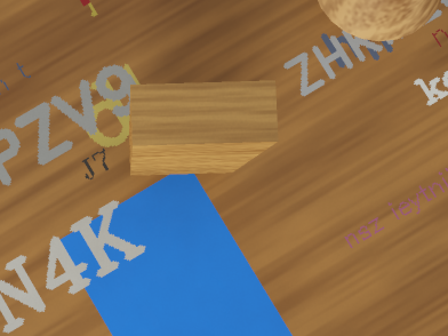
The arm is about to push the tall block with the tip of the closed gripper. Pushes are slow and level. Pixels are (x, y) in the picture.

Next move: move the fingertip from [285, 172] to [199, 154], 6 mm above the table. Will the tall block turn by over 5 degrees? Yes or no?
No
